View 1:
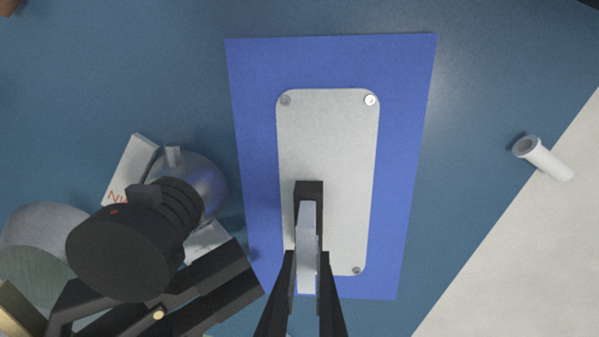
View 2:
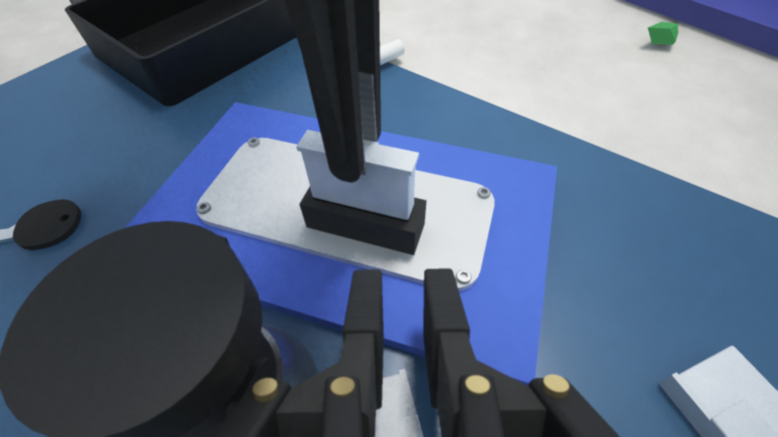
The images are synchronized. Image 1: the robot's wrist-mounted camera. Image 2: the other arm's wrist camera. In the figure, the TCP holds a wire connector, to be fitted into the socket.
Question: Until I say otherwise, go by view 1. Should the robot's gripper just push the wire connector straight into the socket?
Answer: Yes. It's lined up and straight, so push it straight in.
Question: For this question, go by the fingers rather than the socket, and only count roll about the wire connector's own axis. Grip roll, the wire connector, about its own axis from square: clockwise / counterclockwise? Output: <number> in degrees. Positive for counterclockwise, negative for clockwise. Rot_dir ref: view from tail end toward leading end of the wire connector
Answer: 0.0
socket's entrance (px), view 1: [308, 229]
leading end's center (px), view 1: [308, 230]
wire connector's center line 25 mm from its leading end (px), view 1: [305, 260]
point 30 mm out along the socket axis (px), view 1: [305, 266]
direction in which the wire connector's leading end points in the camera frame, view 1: [0.08, -0.40, 0.91]
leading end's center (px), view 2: [362, 200]
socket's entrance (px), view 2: [362, 202]
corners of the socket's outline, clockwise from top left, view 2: [321, 183], [414, 205], [408, 222], [312, 199]
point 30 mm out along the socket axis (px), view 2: [356, 144]
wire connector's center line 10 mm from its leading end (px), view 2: [360, 183]
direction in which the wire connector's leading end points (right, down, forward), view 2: [0.02, 0.60, 0.80]
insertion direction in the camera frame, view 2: [0.02, 0.60, 0.80]
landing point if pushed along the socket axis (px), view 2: [362, 202]
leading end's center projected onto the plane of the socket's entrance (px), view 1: [308, 229]
